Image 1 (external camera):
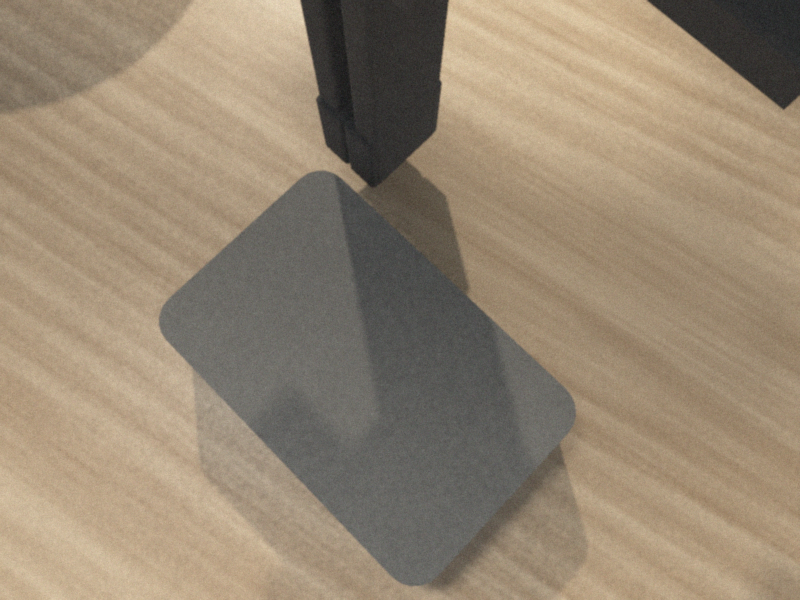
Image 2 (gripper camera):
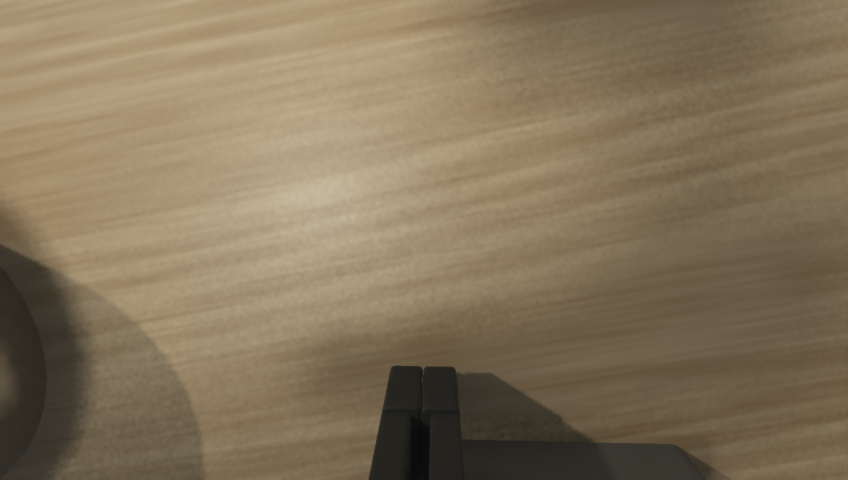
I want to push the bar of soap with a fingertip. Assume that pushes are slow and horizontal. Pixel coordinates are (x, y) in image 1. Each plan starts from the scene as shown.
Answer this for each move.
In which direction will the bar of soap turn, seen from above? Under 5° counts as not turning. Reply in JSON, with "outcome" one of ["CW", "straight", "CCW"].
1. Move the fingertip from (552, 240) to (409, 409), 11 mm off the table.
{"outcome": "CW"}
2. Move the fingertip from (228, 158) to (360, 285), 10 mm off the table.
{"outcome": "CW"}
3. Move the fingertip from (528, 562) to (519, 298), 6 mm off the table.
{"outcome": "CCW"}
